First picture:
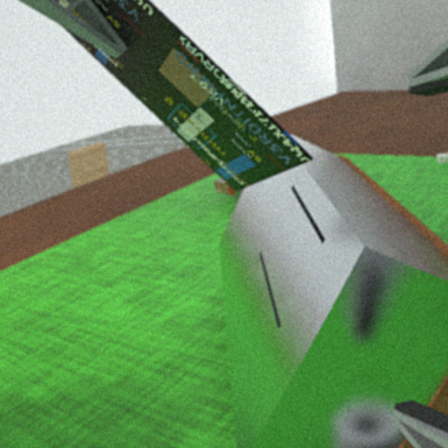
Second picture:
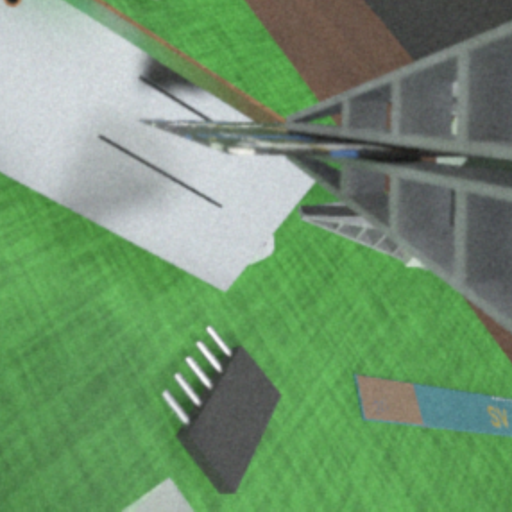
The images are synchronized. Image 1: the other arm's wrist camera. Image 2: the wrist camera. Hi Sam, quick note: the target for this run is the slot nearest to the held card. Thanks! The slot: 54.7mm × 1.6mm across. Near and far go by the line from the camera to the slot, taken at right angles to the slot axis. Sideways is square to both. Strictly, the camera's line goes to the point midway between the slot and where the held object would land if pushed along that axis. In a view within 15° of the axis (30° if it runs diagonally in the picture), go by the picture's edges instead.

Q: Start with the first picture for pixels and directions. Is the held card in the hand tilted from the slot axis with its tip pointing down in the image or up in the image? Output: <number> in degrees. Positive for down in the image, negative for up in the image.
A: 19.8
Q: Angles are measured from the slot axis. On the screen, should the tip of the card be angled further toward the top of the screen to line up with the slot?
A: Yes
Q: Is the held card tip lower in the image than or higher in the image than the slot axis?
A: higher
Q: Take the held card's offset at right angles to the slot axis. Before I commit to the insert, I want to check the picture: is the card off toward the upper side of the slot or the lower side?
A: It's off toward the upper side in the picture.
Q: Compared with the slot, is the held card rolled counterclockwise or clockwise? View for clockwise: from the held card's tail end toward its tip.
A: counterclockwise
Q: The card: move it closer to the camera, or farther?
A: Farther
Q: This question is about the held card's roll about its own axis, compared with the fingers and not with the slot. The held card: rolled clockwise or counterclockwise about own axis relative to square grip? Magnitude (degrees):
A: 0.0°
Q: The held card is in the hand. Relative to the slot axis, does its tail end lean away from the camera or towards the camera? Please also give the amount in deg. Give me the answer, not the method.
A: 0.6° towards
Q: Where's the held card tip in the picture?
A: (269, 177)
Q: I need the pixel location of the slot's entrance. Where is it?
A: (305, 209)
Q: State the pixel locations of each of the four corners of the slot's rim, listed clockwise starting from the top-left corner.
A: (293, 185), (324, 237), (321, 243), (291, 189)
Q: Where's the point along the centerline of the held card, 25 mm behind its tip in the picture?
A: (206, 117)
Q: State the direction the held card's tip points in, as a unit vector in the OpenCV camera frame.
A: [0.71, 0.67, 0.20]
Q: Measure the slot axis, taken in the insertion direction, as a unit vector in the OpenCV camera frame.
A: [0.90, 0.39, 0.21]
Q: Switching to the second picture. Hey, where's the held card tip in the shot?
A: (219, 122)
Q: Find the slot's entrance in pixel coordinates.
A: (203, 116)
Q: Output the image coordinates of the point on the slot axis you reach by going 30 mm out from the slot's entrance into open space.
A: (217, 152)
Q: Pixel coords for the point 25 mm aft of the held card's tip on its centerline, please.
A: (248, 127)
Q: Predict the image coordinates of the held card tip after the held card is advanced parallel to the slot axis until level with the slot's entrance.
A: (212, 107)
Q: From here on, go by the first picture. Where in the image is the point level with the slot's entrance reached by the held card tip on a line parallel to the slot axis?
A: (313, 196)
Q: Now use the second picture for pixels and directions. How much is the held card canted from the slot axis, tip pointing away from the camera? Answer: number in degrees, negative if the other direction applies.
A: 13.6
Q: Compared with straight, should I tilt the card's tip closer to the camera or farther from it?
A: Closer to the camera.
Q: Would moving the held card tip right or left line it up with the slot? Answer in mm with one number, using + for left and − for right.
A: 4
